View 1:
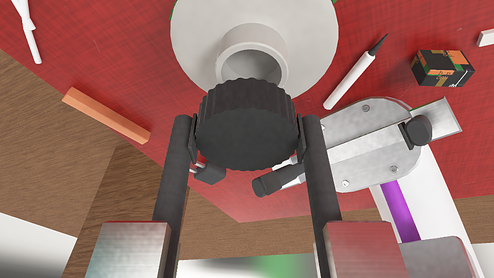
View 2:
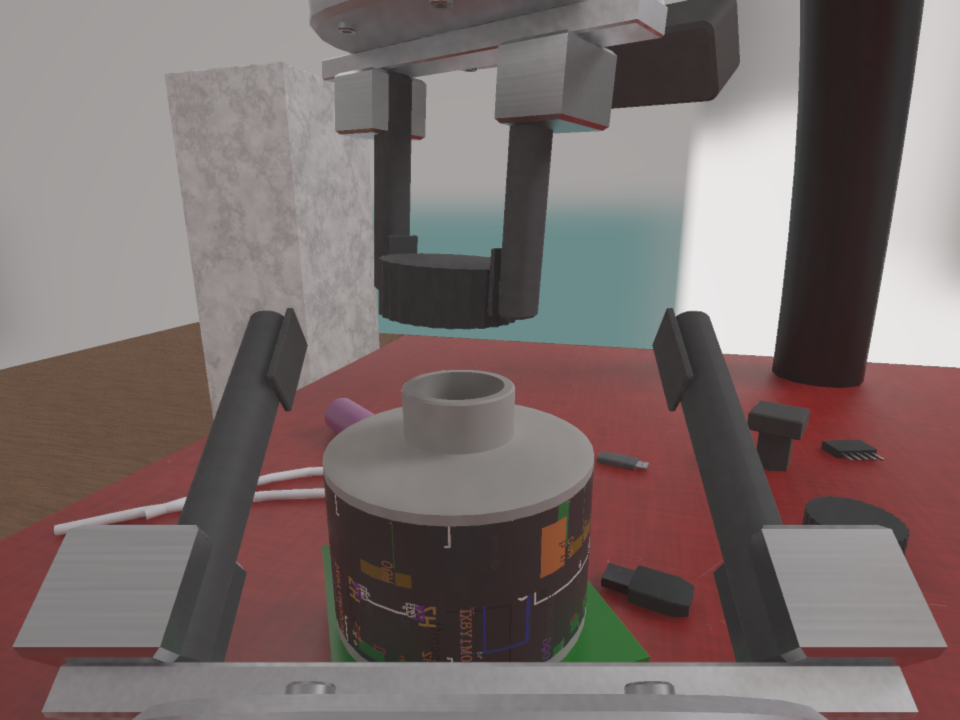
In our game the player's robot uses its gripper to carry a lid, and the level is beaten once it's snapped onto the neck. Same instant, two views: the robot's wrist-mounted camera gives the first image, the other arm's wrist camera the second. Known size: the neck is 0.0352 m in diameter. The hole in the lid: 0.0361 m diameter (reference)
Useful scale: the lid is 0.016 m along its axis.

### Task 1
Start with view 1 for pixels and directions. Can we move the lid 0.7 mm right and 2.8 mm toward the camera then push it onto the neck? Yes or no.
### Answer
No. Swing the lid's back end 3° left, pivoting on its leading end. Then make that move, and push it straight on.
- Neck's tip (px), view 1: (251, 75)
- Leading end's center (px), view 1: (247, 115)
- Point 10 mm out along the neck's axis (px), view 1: (250, 90)
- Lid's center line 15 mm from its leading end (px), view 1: (247, 142)
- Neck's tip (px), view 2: (458, 384)
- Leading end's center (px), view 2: (448, 313)
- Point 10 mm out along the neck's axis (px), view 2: (457, 353)
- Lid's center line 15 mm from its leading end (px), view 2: (450, 263)
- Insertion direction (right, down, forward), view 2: [0.01, 0.97, 0.26]
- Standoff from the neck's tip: 22.7 mm
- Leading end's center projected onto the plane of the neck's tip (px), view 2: (450, 386)
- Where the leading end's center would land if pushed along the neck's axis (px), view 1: (249, 80)
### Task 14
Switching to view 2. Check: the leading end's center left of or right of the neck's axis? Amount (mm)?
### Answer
Left, 2.5 mm
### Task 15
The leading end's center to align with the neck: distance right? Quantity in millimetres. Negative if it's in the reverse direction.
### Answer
+2.5
